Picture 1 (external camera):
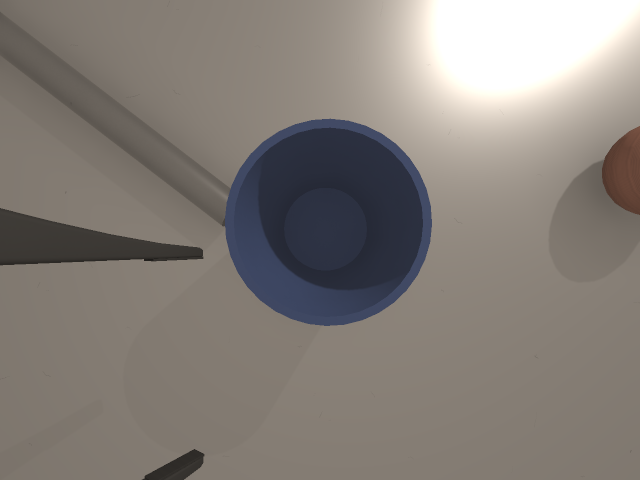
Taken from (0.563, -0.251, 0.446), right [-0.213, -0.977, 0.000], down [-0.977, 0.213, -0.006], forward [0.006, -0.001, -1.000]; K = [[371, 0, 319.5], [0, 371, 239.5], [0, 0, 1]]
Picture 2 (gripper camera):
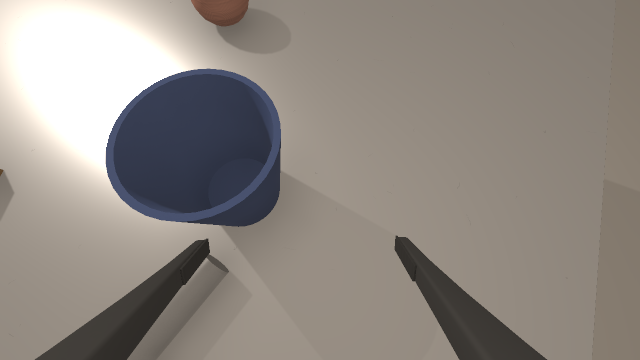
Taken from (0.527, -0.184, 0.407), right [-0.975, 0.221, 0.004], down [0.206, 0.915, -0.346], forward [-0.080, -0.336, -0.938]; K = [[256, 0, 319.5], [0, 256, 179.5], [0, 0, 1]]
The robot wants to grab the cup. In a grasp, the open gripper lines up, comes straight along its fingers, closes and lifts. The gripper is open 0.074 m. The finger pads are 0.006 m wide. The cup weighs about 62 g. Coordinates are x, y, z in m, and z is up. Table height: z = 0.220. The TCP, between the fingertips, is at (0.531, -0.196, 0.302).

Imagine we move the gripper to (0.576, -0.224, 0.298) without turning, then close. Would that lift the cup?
No.
